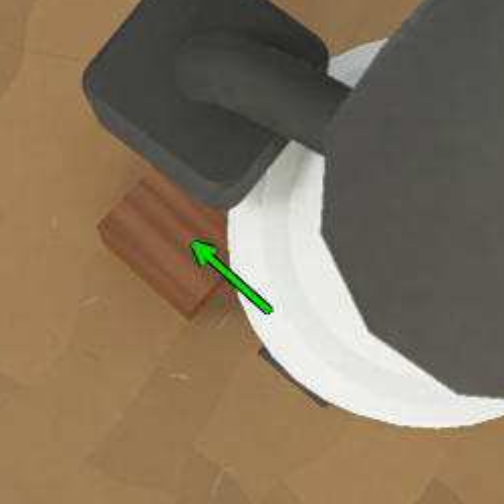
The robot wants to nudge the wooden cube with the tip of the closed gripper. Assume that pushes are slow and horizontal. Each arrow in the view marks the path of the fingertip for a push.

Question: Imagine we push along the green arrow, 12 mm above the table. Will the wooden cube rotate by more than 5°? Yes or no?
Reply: No
